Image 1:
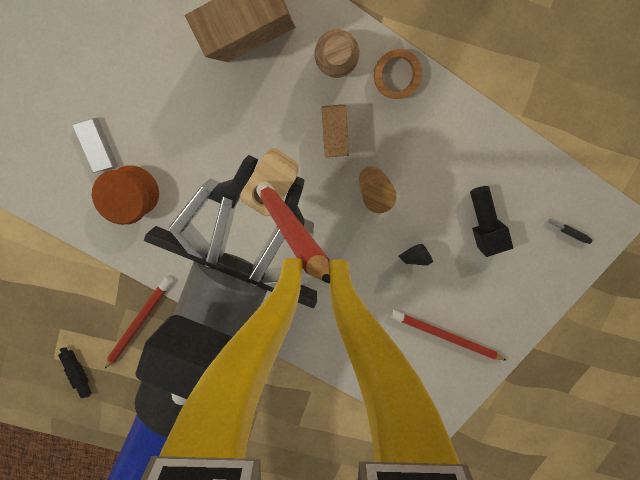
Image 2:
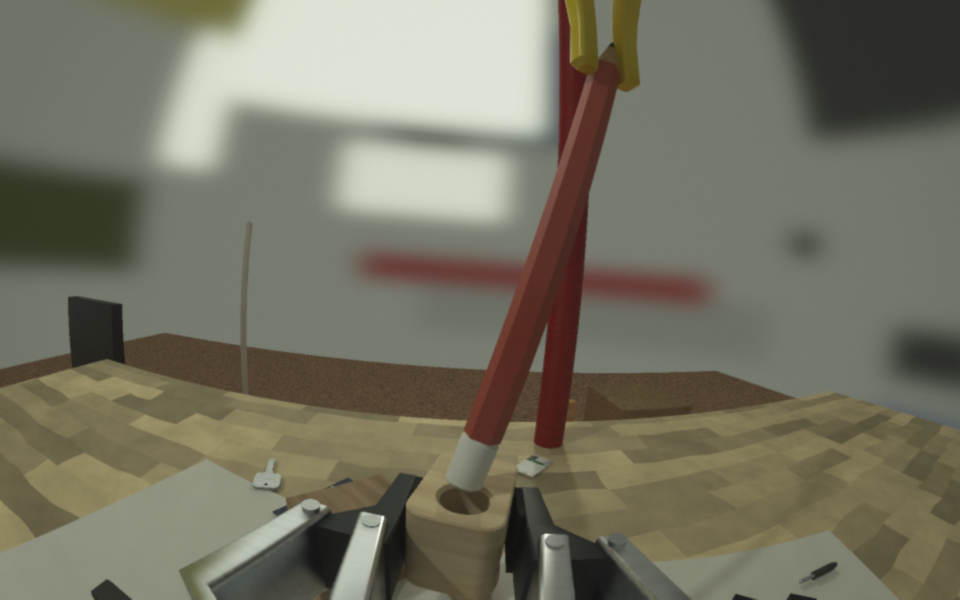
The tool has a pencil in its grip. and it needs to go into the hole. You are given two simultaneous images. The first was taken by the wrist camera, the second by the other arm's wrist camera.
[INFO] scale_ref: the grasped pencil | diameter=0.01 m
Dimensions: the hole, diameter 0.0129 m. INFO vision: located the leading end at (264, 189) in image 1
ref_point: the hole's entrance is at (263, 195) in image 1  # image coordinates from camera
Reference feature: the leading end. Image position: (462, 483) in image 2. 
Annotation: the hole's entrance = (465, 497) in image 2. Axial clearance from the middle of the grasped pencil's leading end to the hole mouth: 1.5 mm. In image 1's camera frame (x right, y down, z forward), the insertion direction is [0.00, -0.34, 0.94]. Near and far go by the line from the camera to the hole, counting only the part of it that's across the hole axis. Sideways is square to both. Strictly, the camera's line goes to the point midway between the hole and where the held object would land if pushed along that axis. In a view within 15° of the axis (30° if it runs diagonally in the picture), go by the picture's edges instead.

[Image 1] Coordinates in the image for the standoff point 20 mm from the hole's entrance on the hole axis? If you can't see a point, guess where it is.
(259, 203)
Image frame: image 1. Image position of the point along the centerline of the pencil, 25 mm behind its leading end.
(270, 198)
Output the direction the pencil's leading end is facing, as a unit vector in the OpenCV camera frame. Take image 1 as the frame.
[-0.27, -0.32, 0.91]
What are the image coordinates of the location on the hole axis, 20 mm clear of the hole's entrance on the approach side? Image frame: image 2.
(473, 428)
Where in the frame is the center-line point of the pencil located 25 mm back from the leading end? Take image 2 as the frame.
(496, 398)
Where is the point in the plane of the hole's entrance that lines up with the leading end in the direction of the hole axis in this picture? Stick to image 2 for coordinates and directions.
(462, 488)
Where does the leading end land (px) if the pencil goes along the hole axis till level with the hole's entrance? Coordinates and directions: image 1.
(264, 188)
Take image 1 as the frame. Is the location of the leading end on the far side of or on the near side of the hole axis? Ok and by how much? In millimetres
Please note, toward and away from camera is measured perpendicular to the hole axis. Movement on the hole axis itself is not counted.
4.1 mm to the near side
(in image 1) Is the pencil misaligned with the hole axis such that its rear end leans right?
Yes
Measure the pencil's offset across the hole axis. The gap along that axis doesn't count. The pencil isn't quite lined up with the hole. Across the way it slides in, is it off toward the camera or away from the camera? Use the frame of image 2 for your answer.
away
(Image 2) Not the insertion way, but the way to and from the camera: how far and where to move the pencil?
4.2 mm closer to the camera
